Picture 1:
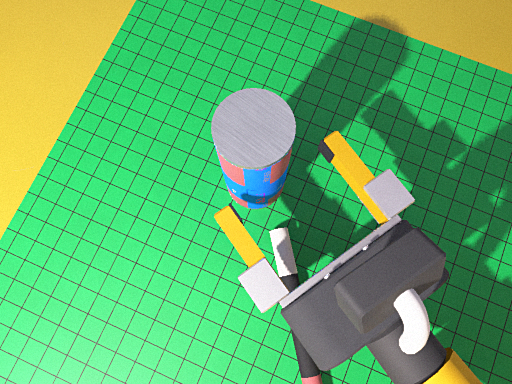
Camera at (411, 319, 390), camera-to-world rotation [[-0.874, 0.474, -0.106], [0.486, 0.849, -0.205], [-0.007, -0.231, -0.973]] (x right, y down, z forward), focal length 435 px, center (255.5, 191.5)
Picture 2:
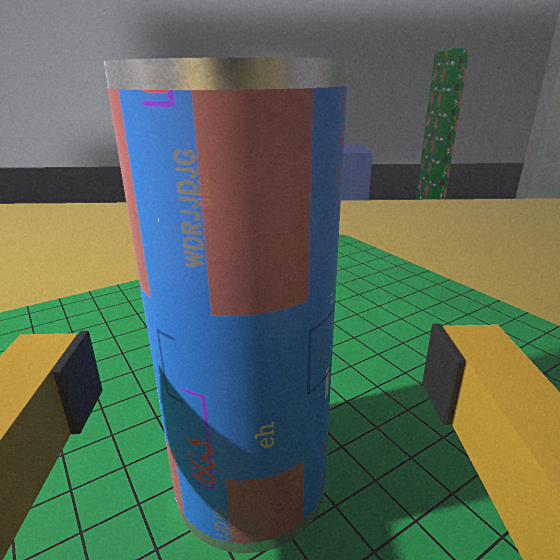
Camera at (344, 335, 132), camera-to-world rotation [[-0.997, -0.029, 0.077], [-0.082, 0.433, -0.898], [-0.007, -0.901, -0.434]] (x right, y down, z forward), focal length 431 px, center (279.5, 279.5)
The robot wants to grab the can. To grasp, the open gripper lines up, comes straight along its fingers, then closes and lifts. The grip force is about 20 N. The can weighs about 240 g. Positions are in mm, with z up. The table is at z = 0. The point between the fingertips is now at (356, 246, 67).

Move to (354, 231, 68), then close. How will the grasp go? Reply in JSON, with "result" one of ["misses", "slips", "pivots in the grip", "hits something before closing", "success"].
{"result": "success"}

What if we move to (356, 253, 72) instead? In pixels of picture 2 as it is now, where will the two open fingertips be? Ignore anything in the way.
(78, 359) and (435, 351)

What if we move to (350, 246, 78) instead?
(111, 324) and (456, 317)
